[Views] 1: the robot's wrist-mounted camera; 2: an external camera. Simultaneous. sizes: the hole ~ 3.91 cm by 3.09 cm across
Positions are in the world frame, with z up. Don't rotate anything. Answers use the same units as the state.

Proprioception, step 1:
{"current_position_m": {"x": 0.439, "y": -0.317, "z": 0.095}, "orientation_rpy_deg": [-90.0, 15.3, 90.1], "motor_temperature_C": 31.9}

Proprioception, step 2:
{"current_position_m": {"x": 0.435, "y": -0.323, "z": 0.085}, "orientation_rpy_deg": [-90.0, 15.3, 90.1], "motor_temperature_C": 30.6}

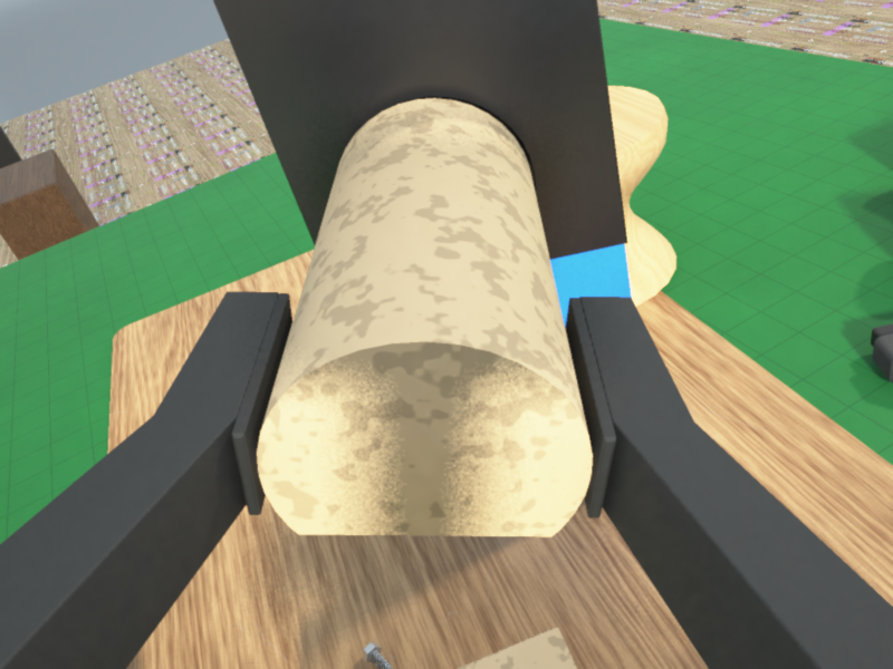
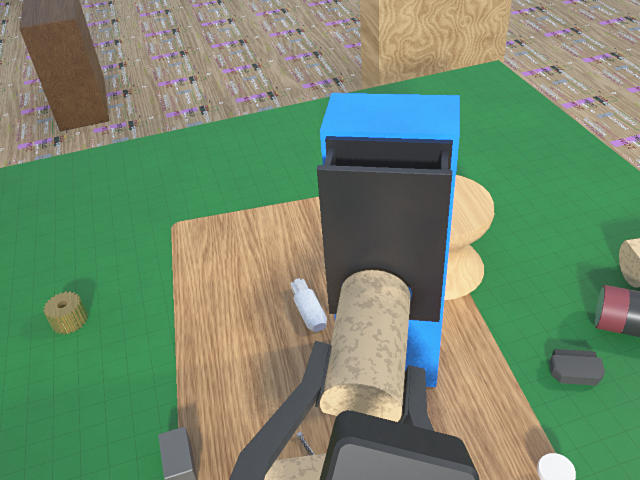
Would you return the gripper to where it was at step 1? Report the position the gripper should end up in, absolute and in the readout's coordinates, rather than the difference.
{"x": 0.439, "y": -0.317, "z": 0.095}
